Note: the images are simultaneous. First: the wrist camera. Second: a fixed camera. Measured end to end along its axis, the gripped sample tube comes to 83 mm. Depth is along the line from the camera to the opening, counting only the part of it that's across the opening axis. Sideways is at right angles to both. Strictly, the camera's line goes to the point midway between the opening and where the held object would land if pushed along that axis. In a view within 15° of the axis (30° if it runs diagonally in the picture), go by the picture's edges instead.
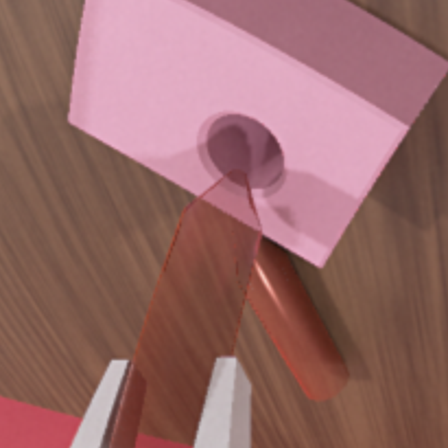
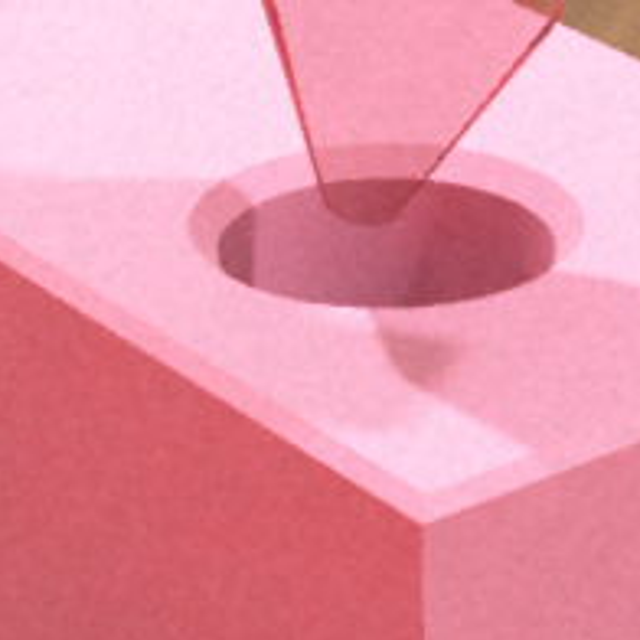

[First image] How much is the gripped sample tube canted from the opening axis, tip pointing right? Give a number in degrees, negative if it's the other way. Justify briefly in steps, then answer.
Tip at (237, 176)
50 mm back along its center line: (190, 332)
If it were straight, that would be at (132, 309)
The difference has a component of 58.7 px right
At about 4.49 px/mm, that's 58.7 / 4.49 = 13.1 mm
Its tail end leans asin(13.1 / 50) = 15° that way, so its tip points left
So: -15
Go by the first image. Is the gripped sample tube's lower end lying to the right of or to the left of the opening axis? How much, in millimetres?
right, 3.0 mm
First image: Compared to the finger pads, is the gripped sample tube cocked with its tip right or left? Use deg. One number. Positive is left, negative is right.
0
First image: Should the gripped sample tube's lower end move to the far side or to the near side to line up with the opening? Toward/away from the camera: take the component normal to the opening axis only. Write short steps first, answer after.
The first image: tip at (237, 176), opening at (240, 156)
The second image: tip at (360, 203), opening at (386, 222)
Let g be the gap along the axis, d the offset away from the first image's camera, and s the offset to the right in the first image
s ≈ 3.0 mm
In the first image it looks 4.4 mm out along the axis: 0.71 g + 0.7 d - 0.01 s = 4.4
In the second image it looks 1.3 mm out along the axis: 0.91 g - 0.15 d - 0.38 s = 1.3
Solving: g = 3.2 mm, d = 3.1 mm
So: near side
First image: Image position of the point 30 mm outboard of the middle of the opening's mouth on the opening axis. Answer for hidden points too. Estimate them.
(180, 226)
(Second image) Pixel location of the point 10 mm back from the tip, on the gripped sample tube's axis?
(384, 81)
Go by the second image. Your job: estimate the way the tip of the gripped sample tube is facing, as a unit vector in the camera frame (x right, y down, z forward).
[-0.21, 0.69, 0.69]
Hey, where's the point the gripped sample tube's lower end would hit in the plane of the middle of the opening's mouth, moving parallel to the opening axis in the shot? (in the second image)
(361, 245)
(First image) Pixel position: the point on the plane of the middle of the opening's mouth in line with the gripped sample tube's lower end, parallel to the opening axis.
(243, 169)
